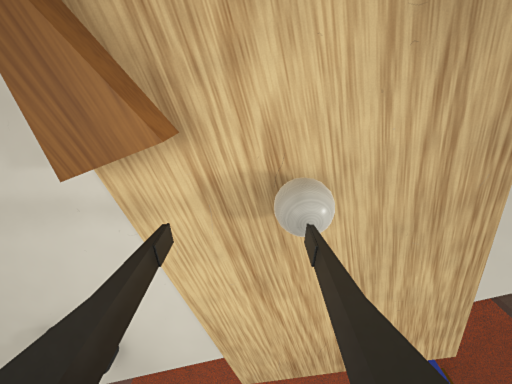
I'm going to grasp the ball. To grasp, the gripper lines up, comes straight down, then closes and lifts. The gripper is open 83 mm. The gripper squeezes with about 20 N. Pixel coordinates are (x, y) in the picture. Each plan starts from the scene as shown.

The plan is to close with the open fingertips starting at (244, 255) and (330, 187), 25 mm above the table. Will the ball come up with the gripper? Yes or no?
Yes

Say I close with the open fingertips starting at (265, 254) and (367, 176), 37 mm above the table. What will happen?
It slips out of the fingers as they lift.

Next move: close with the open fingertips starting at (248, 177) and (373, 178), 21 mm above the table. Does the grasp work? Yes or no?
No

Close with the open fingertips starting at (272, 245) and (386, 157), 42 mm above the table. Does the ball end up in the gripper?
No

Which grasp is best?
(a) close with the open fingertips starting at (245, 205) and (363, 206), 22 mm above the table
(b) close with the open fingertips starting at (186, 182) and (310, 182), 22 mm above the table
(a)
